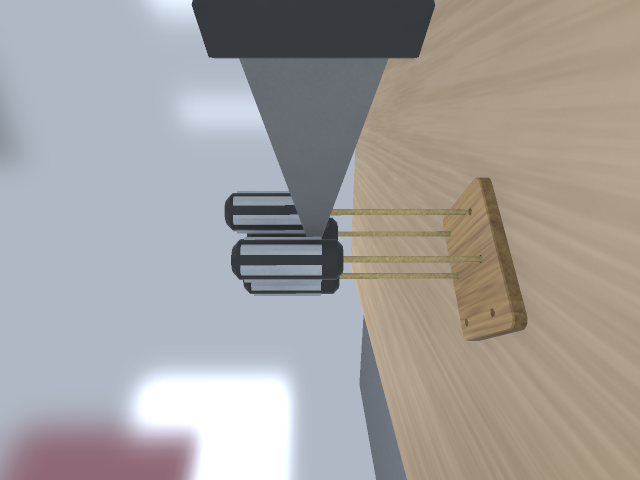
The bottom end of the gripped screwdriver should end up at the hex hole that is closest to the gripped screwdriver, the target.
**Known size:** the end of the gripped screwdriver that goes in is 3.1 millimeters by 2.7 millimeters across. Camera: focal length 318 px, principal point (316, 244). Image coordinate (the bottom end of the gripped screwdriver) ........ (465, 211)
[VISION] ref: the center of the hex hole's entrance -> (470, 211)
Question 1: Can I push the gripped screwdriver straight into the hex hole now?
Yes. It's lined up and straight, so slide it straight in.
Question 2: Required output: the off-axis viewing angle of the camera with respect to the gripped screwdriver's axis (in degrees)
65
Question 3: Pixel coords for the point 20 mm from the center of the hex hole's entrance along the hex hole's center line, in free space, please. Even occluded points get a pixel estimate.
(431, 211)
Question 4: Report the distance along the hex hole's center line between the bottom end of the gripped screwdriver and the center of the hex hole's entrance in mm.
2.3 mm
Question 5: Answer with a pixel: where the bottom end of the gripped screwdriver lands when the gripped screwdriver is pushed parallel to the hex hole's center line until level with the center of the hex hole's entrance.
(470, 211)
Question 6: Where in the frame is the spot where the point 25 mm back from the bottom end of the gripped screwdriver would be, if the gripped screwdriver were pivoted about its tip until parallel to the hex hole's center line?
(417, 212)
